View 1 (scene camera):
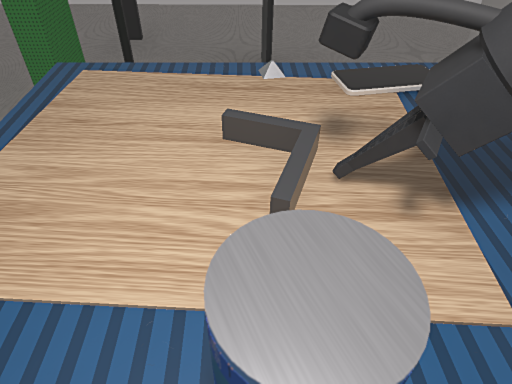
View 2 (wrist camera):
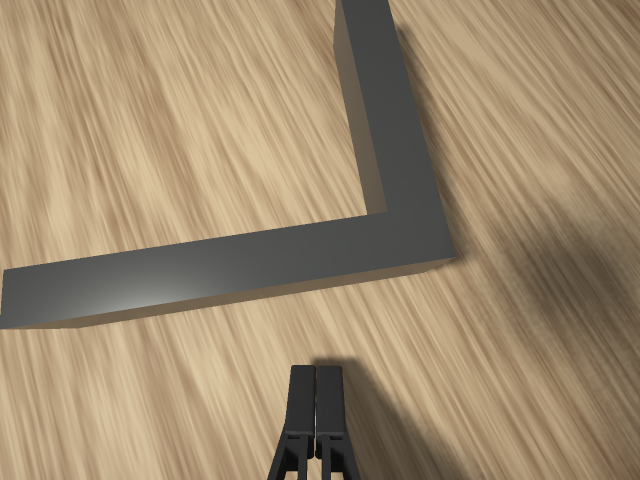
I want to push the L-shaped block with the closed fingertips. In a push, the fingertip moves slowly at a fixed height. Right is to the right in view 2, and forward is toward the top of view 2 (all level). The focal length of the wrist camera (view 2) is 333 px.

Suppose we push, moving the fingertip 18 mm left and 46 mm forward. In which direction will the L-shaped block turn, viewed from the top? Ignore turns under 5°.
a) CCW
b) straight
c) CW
c

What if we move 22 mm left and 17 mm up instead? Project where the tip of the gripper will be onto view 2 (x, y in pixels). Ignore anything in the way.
(230, 386)

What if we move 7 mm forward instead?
(316, 354)
